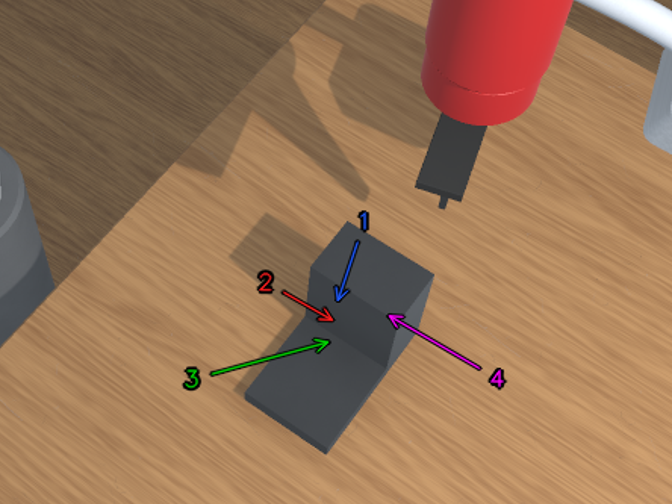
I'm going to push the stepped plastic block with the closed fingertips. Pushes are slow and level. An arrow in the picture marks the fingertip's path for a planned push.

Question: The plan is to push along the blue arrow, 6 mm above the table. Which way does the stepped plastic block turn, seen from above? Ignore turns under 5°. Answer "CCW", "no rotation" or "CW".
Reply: CCW
